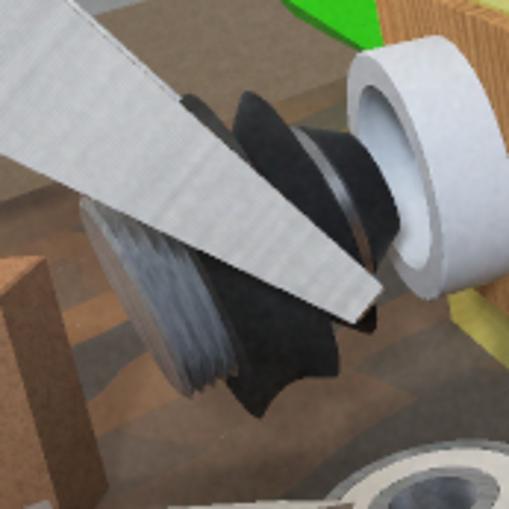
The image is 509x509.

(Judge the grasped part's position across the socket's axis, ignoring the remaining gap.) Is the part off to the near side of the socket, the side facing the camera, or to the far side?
far
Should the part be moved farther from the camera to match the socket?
No
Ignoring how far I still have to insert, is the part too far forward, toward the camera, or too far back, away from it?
It's too far back.
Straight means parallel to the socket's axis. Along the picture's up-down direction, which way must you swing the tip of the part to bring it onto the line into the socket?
Downward
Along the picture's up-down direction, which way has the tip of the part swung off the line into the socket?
Upward
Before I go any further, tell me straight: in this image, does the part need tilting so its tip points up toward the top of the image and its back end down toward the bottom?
No
